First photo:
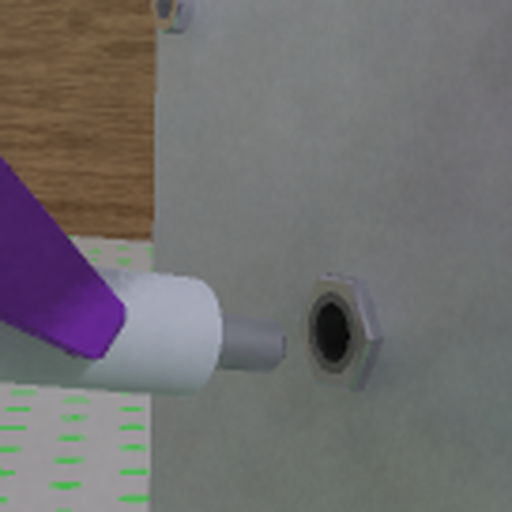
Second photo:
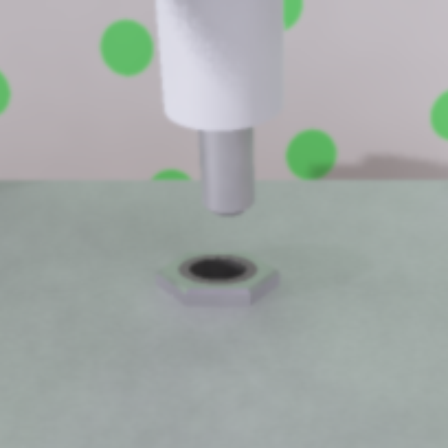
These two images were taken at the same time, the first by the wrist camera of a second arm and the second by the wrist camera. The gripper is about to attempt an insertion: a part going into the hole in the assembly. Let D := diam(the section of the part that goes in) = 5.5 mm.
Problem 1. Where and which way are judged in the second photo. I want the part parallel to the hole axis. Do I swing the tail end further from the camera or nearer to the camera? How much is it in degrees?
further, 9°
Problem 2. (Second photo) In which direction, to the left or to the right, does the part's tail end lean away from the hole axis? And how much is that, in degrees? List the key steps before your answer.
Tip at (229, 207)
20 mm back along its center line: (220, 10)
If it were straight, that would be at (230, 0)
The difference has a component of 10.4 px to the left
At about 10.64 px/mm, that's 10.4 / 10.64 = 1.0 mm
Its tail end leans asin(1.0 / 20) = 3° that way, so its tip points to the right
Answer: left, 3°
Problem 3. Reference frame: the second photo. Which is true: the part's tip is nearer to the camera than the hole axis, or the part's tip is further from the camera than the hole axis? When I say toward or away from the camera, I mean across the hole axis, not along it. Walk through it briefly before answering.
The second photo: tip at (229, 207), hole at (217, 269)
The first photo: tip at (274, 346), hole at (332, 332)
Let g be the gap along the axis, d the offset away from the second photo's camera, and s the offset to the right in the second photo
s ≈ 1.2 mm
In the second photo it looks 6.3 mm out along the axis: 0.93 g + 0.37 d = 6.3
In the first photo it looks 1.0 mm across the axis (down is positive): 0.99 d - 0.15 s = 1.0
Solving: g = 6.3 mm, d = 1.2 mm
Answer: further
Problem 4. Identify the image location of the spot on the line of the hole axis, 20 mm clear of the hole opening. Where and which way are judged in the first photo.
(164, 344)
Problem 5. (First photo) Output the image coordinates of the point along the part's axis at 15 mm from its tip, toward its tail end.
(152, 334)
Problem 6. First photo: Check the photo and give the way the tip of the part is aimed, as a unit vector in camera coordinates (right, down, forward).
[0.76, 0.16, 0.63]
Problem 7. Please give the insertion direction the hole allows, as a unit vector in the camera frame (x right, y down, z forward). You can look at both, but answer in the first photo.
[0.80, 0.01, 0.60]
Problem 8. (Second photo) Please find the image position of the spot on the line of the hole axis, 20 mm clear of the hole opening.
(218, 73)
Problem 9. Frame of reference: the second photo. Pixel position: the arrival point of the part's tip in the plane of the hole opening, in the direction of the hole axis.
(228, 265)
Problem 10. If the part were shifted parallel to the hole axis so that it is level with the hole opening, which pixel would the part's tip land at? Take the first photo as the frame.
(325, 342)
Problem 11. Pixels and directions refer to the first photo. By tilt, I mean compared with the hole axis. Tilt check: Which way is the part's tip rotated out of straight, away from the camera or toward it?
The tip is rotated 4° away from the camera.
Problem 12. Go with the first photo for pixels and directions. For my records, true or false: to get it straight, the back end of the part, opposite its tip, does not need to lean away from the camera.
False
